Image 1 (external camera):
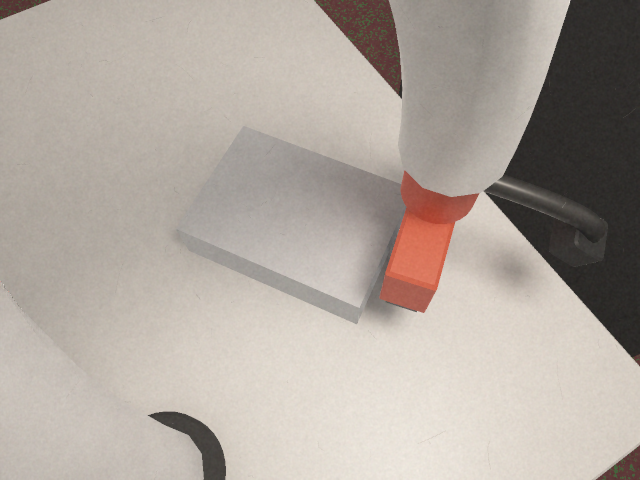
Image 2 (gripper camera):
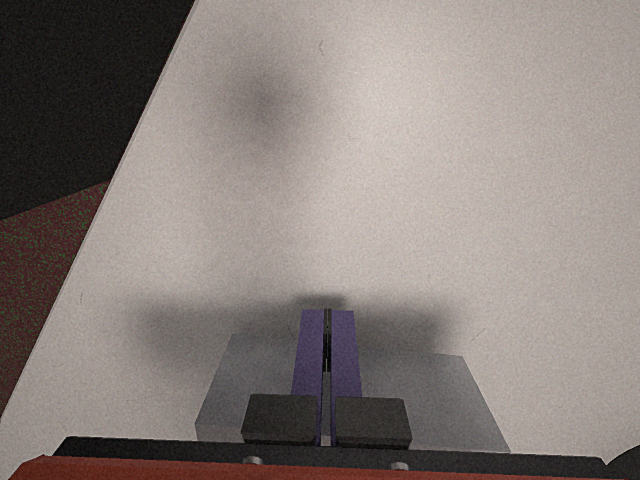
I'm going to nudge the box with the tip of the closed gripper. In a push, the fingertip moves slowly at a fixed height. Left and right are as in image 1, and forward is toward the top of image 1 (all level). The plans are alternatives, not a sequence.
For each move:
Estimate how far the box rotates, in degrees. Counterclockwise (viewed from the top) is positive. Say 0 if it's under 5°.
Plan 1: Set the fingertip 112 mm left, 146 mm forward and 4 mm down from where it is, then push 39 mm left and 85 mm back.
30
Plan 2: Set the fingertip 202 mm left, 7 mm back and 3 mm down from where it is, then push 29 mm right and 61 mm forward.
-27
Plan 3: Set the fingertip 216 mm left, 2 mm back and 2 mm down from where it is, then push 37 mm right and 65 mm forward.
-27
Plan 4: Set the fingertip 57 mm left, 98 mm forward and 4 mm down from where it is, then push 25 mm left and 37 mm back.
0
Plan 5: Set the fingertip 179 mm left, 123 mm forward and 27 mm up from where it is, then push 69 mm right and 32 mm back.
-18
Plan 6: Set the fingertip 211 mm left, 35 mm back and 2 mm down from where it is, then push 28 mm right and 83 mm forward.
-22
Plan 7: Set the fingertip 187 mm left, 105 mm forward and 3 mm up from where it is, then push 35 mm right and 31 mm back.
0
